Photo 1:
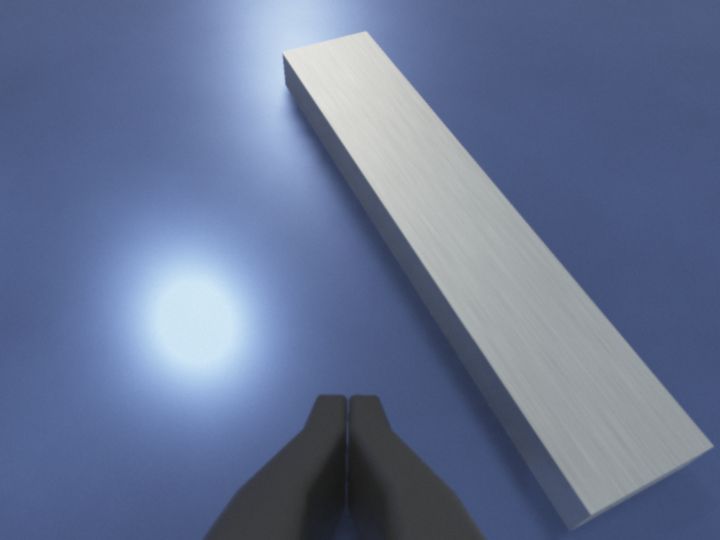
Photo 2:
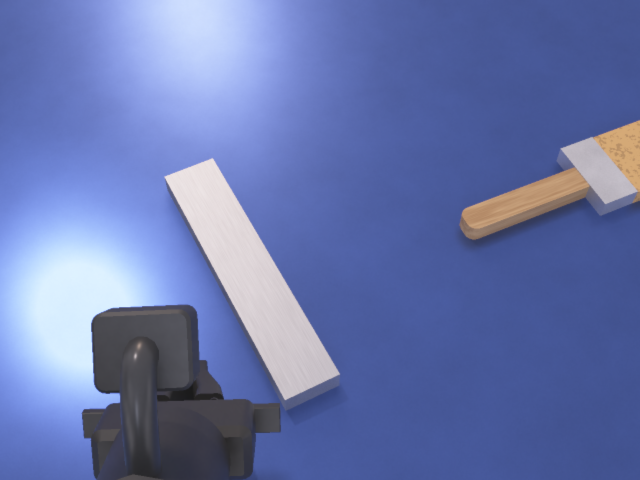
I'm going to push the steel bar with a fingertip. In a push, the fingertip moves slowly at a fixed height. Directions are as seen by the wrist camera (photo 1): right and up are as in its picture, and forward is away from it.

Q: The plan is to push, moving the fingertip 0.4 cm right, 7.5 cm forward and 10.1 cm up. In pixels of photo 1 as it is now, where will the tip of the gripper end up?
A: (362, 97)

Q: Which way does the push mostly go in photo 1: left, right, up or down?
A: up

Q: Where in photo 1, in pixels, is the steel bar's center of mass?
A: (441, 216)

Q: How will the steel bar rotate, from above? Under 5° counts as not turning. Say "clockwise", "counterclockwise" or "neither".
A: clockwise

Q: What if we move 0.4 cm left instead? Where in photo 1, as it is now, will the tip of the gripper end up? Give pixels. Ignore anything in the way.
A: (330, 435)

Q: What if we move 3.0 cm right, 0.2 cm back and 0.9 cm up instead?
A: (479, 399)

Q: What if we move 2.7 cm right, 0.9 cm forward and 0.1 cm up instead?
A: (456, 419)

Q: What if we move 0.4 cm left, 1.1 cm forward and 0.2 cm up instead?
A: (331, 413)
